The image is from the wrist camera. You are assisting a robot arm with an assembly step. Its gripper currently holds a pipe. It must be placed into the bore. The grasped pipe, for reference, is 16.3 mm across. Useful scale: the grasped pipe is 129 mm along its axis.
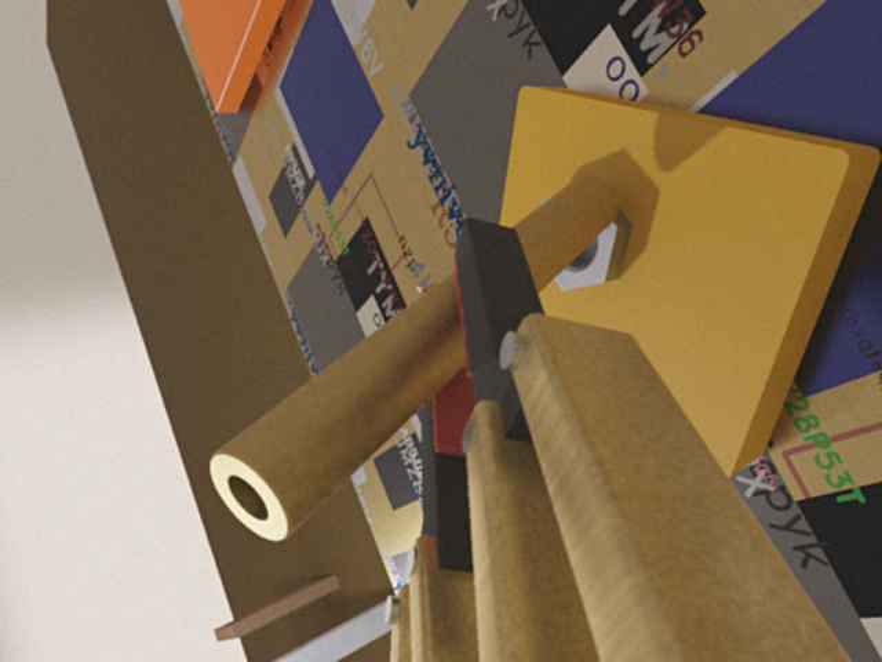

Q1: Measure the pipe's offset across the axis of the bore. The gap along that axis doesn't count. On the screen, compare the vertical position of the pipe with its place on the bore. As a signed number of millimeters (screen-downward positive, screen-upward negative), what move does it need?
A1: +10.0 mm
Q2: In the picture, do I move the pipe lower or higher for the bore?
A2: Move it lower in the picture.
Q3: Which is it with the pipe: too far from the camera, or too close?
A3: Too close to the camera, 13.8 mm.
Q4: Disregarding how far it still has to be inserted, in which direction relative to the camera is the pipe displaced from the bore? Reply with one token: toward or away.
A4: toward
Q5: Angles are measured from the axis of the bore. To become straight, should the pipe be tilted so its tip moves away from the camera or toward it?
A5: It should be tilted so its tip moves toward the camera.
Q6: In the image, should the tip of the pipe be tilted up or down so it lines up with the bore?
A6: down
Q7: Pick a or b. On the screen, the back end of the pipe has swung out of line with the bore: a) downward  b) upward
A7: a
